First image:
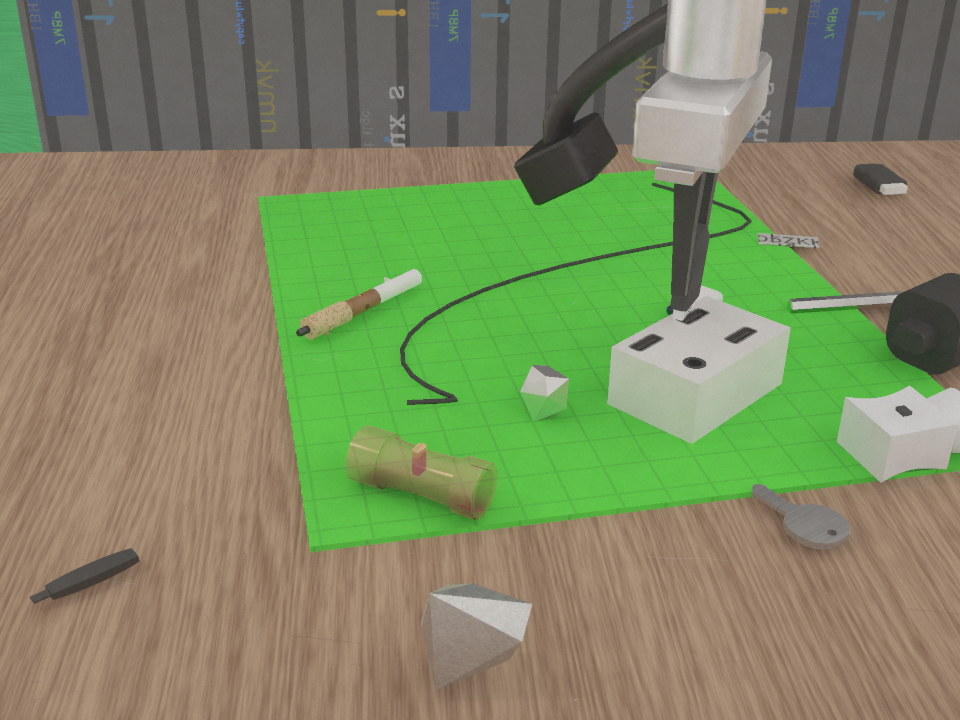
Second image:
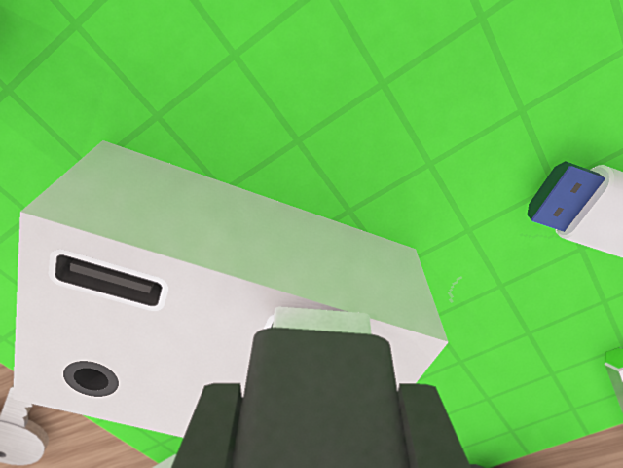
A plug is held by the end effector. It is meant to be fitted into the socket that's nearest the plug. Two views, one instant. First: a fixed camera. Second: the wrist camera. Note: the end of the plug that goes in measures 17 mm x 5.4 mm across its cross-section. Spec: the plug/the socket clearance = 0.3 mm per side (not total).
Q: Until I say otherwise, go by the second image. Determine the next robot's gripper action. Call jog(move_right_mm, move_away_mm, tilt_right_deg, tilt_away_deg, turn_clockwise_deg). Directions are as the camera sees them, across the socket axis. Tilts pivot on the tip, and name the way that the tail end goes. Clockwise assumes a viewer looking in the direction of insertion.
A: jog(-1.3, 5.6, 1, -3, 17)
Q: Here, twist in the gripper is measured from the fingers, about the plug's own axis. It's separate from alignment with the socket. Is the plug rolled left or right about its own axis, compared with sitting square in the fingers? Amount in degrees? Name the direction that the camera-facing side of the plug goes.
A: Right, 4.7 degrees
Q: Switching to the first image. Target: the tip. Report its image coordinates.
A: (682, 312)
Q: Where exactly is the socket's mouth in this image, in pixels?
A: (693, 316)
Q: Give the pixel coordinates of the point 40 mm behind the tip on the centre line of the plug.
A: (695, 238)
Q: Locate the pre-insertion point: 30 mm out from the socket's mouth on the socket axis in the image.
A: (699, 260)
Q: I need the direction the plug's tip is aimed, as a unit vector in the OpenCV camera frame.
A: [-0.06, 0.85, 0.52]
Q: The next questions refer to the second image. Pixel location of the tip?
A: (321, 319)
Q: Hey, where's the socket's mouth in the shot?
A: (314, 340)
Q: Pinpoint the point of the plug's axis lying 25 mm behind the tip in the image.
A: (320, 457)
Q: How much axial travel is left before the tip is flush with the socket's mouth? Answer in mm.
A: 0.4 mm
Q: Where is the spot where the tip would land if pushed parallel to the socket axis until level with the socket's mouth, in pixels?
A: (321, 318)
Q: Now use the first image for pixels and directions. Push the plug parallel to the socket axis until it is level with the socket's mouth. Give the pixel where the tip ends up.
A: (682, 313)
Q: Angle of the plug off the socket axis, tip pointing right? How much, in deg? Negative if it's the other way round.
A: -3.2
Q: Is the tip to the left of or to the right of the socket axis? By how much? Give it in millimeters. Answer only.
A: Left, 5.3 mm
